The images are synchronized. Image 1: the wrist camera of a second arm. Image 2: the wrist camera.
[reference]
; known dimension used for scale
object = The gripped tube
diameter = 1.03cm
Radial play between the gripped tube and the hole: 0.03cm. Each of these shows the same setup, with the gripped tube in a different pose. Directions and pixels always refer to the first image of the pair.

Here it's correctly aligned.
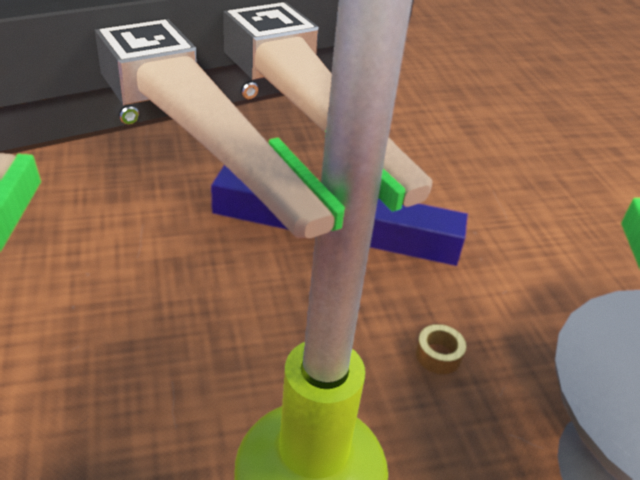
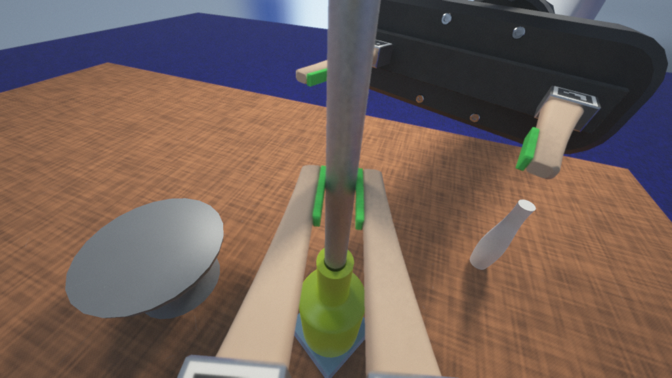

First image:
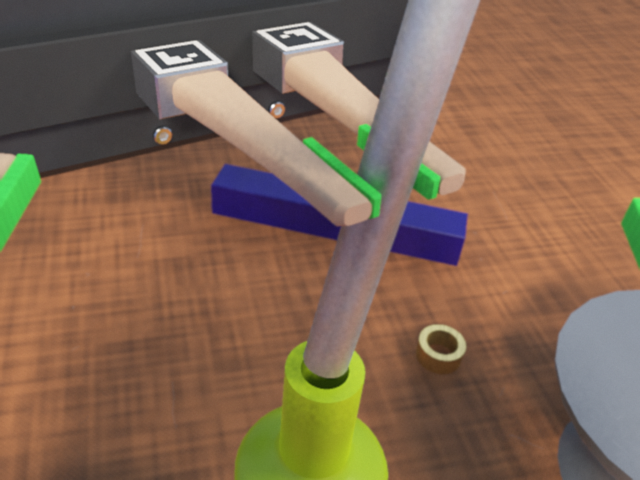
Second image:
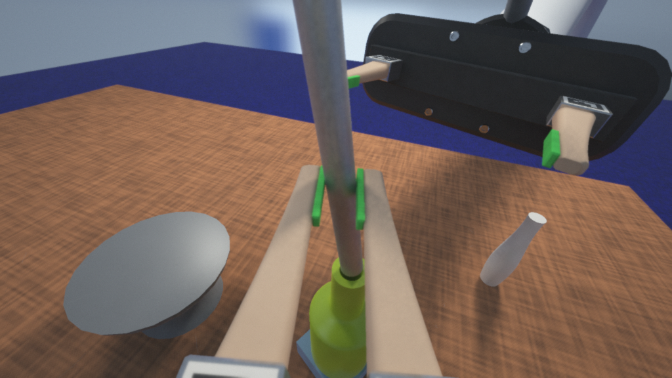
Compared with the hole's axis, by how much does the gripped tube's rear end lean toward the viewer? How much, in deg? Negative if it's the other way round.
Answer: -6
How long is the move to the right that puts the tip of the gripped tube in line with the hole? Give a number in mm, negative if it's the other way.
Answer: 0
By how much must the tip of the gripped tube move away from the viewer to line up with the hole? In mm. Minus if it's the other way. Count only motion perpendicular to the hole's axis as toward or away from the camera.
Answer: 0
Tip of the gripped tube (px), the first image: (325, 360)
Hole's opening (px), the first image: (325, 369)
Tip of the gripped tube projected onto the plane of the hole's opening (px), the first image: (324, 368)
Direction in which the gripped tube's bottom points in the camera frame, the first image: [-0.21, 0.79, 0.57]
